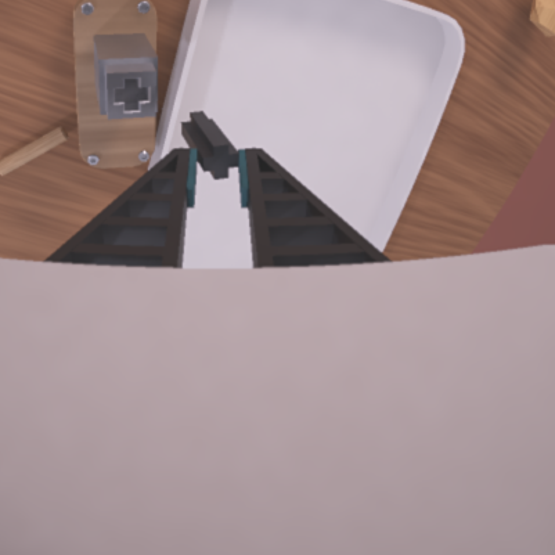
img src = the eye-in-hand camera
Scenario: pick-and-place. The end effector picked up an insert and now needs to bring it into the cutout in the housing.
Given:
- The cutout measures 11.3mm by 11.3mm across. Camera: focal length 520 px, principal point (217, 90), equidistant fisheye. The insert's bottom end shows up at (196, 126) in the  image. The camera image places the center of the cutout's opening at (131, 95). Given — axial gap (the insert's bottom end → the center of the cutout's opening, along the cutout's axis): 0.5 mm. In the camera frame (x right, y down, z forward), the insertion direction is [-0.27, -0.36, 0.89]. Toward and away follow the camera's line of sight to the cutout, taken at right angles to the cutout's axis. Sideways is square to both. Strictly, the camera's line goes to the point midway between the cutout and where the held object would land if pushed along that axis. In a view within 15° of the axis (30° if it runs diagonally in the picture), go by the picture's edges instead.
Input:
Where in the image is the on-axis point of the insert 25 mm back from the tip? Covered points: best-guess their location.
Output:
(216, 155)

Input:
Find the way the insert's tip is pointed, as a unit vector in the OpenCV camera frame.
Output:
[-0.28, -0.29, 0.92]

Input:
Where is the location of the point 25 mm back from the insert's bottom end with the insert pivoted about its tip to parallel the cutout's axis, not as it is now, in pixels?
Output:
(216, 161)

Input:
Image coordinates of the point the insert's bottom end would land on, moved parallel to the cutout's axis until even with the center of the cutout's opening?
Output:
(196, 125)

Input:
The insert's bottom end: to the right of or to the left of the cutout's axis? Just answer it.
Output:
right

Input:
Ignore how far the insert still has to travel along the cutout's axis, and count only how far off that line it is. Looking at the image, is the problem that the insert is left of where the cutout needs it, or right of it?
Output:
It's right of it.

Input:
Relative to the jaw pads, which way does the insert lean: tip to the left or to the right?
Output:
left

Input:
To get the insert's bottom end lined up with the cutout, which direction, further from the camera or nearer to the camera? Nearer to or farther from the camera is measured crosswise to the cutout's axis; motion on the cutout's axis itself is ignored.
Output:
nearer

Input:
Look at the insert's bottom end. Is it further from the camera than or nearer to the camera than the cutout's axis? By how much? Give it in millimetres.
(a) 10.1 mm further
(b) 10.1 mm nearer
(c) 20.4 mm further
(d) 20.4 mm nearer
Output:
c

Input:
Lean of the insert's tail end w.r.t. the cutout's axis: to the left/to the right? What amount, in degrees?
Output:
right, 2°

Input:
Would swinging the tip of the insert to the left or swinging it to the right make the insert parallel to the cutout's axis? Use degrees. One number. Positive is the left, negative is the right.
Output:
-2

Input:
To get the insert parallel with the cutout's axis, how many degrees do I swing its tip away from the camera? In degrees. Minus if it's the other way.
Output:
-4
